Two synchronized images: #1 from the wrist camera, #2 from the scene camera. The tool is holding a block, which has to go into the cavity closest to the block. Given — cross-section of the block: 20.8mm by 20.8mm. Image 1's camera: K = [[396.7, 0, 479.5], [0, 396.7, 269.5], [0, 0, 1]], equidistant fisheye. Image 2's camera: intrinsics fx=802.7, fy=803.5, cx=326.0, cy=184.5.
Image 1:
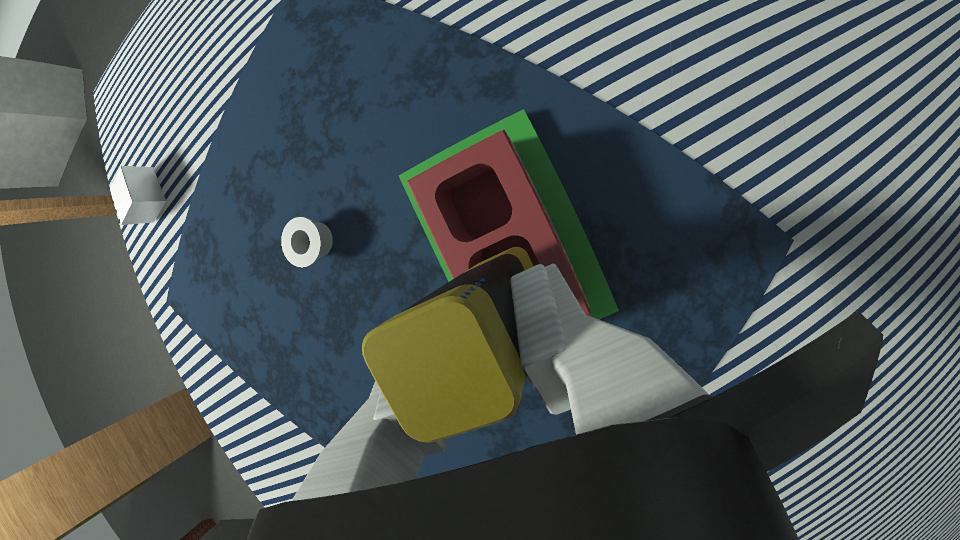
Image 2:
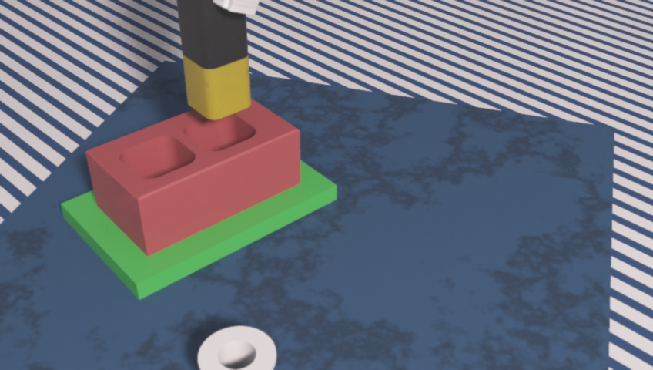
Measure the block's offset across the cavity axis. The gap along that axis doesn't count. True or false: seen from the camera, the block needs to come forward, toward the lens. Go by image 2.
True
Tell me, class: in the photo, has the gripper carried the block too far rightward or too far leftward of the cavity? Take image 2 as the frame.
It has carried it too far rightward.
